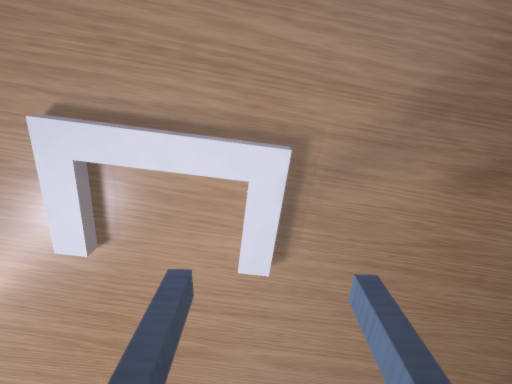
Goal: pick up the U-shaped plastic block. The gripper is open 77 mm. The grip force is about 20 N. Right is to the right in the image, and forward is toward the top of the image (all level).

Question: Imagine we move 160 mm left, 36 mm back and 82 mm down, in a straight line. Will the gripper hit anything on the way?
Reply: Yes

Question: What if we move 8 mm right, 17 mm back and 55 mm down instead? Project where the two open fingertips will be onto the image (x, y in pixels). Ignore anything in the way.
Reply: (225, 247) and (331, 250)

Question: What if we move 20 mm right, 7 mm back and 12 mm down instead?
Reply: (235, 276) and (377, 280)

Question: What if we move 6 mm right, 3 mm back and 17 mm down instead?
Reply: (212, 264) and (349, 268)
